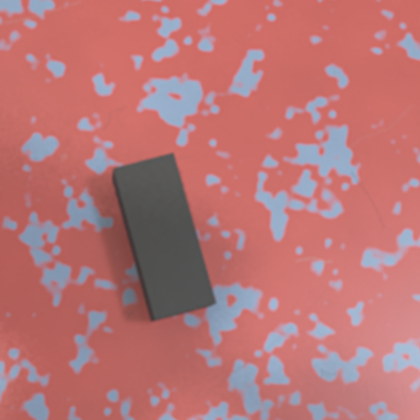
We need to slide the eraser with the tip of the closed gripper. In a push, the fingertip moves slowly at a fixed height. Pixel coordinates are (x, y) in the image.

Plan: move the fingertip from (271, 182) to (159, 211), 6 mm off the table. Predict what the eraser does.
It slides, and turns counterclockwise by about 35° (seen from above).
